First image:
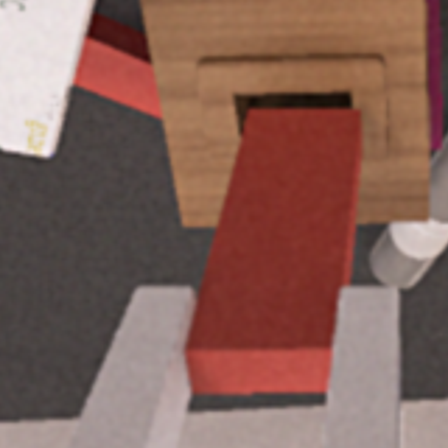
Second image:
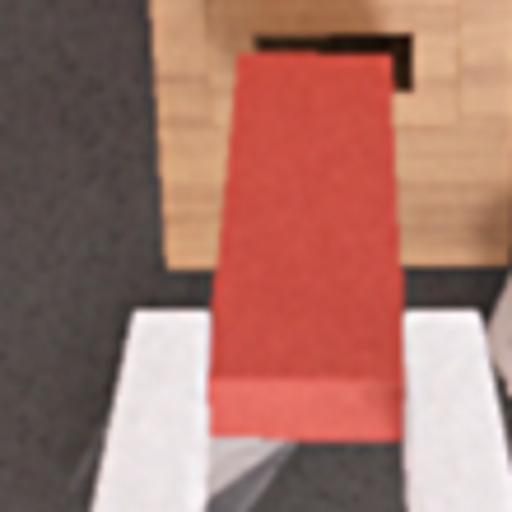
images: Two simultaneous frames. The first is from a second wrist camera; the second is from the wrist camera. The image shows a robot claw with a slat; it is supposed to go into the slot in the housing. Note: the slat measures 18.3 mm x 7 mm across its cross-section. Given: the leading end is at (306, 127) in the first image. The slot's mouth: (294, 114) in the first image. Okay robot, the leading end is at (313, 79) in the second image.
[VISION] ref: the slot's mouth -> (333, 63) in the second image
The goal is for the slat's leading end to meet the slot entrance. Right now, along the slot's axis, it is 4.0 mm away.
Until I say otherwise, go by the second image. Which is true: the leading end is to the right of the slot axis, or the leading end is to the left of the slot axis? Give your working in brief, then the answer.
Leading end at (313, 79), slot at (333, 63)
Gap along the axis ≈ 4.0 mm
Pushed straight in, it lands at (314, 62)
Its miss has a component of 19.5 px left
Scale that way ≈ 8.21 px/mm
Offset = 19.5 / 8.21 = 2.4 mm
Final answer: left
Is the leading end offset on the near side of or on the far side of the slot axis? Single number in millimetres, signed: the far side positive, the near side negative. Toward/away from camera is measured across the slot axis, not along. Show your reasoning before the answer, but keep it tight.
The second image: leading end at (313, 79), slot at (333, 63)
The first image: leading end at (306, 127), slot at (294, 114)
Let g be the gap along the axis, d the offset away from the second image's camera, and s the offset to the right in the second image
s ≈ -2.4 mm
In the second image it looks 1.9 mm out along the axis: 0.5 g + 0.87 d + 0.01 s = 1.9
In the first image it looks 1.6 mm out along the axis: 0.49 g - 0.84 d + 0.21 s = 1.6
Solving: g = 4.1 mm, d = -0.1 mm
Final answer: -0.1
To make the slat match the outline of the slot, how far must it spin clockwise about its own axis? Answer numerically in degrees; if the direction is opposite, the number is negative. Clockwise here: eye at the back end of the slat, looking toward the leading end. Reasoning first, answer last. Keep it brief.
Across its leading end, its midline runs from (237, 78) to (390, 79)
Matched to the slot, that would run from (237, 79) to (390, 78)
So it's rolled about 1° clockwise
Final answer: -1
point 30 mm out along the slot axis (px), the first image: (274, 214)
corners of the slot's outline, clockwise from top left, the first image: (232, 93), (351, 91), (354, 135), (239, 137)
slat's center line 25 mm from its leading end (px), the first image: (291, 211)
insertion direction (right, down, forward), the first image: [-0.01, -0.58, 0.81]
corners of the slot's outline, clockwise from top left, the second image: (252, 34), (414, 33), (413, 92), (253, 93)
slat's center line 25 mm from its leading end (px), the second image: (311, 196)
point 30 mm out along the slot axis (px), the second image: (332, 202)
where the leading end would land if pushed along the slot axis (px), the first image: (308, 115)
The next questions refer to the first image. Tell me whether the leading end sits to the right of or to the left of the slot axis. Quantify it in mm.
right, 2.3 mm
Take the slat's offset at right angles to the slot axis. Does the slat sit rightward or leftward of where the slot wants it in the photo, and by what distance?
Rightward, 2.3 mm
